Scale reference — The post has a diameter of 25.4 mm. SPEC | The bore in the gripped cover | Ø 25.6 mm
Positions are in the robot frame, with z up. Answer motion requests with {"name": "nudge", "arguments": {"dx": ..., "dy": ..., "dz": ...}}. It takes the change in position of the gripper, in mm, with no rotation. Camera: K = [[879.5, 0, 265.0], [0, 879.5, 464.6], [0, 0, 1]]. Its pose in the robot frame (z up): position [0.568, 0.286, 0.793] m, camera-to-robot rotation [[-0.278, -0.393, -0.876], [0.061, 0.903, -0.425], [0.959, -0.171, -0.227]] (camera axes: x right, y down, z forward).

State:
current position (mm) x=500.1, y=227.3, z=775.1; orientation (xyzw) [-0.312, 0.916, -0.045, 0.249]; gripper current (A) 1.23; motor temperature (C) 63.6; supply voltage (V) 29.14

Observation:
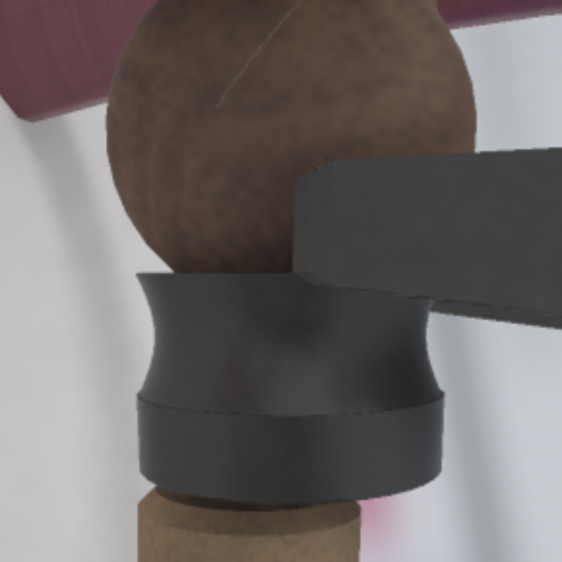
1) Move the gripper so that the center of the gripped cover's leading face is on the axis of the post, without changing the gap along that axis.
{"name": "nudge", "arguments": {"dx": -1.6, "dy": -2.5, "dz": -4.8}}
